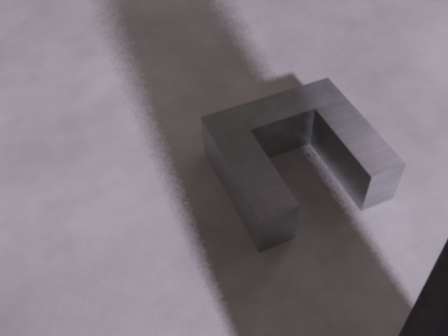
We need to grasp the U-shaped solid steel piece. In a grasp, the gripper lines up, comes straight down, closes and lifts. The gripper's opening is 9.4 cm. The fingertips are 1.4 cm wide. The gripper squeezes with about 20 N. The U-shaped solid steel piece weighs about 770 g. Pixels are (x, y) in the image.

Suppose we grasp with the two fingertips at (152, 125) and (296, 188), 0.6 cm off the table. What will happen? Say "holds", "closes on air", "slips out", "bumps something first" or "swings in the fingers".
holds
